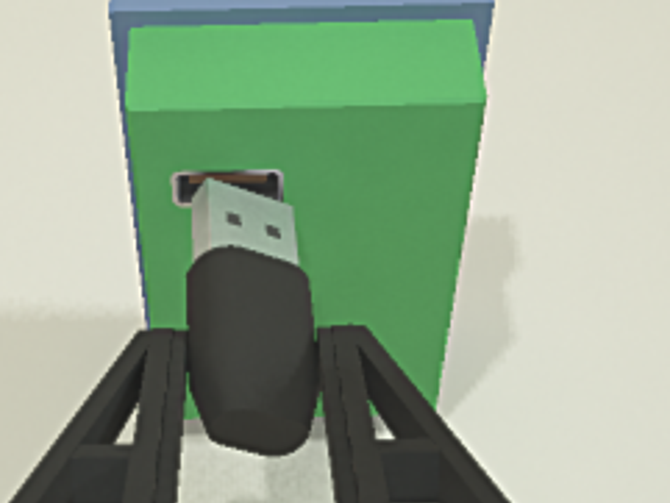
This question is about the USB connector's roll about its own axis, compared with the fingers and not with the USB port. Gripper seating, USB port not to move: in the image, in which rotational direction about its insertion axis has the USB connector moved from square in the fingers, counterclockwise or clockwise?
Clockwise

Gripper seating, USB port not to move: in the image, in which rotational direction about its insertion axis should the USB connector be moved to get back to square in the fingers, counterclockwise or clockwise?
Counterclockwise

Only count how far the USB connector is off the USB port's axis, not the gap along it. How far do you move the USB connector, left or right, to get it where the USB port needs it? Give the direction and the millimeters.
1.7 mm left

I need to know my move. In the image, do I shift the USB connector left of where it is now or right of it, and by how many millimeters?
Left of it, 1.7 mm

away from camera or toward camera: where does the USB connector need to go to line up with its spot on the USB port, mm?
toward camera, 0.8 mm

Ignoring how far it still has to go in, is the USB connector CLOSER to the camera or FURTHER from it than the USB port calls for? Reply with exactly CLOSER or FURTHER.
FURTHER

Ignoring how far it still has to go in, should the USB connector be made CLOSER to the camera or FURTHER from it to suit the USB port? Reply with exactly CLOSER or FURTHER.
CLOSER

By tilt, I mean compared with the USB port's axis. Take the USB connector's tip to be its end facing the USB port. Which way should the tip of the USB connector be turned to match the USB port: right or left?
Right

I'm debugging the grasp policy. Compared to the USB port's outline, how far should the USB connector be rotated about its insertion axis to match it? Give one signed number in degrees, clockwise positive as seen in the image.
-28.9°
